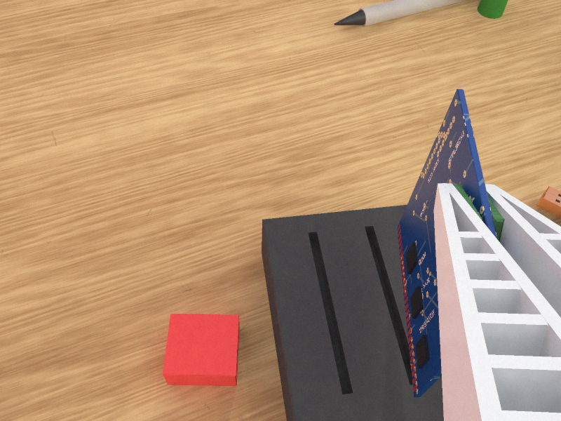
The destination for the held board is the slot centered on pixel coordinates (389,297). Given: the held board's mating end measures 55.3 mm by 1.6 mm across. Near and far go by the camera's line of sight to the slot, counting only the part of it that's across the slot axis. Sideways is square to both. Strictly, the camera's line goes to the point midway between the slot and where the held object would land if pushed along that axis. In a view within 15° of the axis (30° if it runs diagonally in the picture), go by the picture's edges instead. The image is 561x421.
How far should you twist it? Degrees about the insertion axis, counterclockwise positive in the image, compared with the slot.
+11.2

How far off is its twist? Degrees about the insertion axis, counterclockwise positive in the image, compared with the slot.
-11.2

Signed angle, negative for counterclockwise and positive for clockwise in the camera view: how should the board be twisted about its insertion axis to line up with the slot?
-11.2°

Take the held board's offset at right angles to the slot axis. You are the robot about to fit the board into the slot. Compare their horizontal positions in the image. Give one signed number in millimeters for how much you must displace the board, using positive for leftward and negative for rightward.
+6 mm

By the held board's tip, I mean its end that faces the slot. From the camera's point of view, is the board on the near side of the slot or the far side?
The near side.

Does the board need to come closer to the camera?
No.
